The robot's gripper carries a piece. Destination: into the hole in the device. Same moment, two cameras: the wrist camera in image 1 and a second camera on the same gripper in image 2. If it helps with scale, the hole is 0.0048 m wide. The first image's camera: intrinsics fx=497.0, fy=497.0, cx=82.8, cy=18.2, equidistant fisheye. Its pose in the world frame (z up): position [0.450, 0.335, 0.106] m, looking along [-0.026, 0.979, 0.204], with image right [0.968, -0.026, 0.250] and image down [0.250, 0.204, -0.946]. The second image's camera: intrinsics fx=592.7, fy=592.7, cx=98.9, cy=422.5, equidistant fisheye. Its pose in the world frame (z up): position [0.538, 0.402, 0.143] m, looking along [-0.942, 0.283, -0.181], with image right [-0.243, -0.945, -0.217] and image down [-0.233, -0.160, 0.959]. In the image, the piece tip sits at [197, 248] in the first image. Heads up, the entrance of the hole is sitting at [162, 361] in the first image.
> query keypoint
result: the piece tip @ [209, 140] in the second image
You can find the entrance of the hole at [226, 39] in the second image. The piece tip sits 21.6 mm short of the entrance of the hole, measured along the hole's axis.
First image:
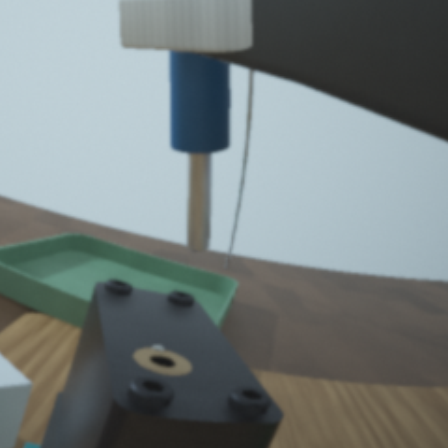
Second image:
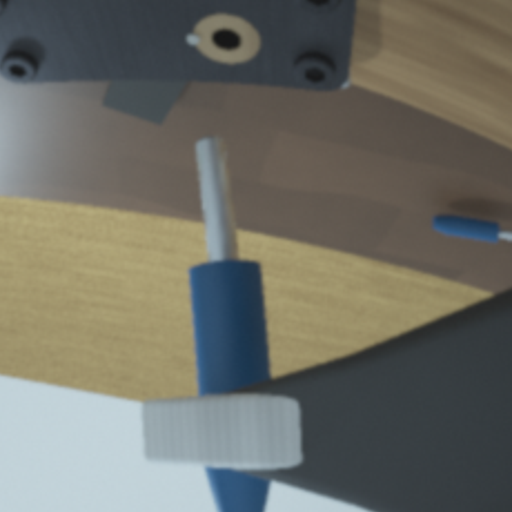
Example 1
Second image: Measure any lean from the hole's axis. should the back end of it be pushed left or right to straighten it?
left

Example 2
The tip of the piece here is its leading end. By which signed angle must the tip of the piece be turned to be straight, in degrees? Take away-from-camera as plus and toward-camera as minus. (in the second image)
+14°

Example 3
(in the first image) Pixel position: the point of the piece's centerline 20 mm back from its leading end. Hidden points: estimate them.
[200, 133]

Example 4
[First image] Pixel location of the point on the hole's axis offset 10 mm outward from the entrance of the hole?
[179, 311]

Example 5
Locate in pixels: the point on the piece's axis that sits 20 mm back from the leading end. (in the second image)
[226, 282]

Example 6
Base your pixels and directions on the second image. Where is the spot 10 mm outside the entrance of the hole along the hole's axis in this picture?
[219, 81]

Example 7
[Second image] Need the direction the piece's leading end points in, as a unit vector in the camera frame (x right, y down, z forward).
[-0.07, -1.00, -0.04]

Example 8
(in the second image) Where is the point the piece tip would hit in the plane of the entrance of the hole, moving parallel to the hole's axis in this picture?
[226, 39]

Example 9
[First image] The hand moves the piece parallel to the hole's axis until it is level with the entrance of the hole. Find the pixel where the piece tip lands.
[162, 361]

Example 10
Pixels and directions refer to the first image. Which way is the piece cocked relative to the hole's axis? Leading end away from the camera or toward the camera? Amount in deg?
17° away
